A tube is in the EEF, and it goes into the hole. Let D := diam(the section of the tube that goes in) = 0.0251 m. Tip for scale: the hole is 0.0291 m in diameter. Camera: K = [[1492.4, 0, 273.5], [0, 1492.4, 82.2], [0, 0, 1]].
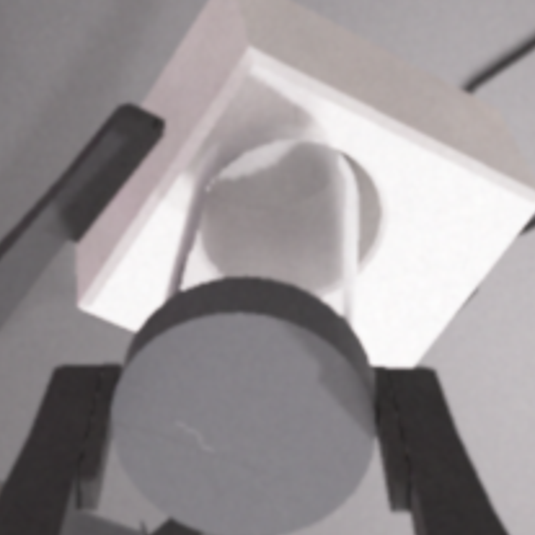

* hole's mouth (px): (291, 223)
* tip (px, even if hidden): (274, 196)
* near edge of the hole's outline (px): (273, 146)
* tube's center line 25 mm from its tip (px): (263, 276)
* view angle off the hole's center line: 34°
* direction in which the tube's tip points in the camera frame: [0.06, -0.36, 0.93]
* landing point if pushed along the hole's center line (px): (270, 180)

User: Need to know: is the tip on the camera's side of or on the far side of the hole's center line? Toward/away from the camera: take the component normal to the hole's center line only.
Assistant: camera's side

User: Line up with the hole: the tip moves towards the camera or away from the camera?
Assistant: away

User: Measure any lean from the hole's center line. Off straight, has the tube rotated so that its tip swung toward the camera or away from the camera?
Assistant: Away from the camera

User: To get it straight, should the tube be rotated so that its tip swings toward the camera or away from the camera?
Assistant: Toward the camera
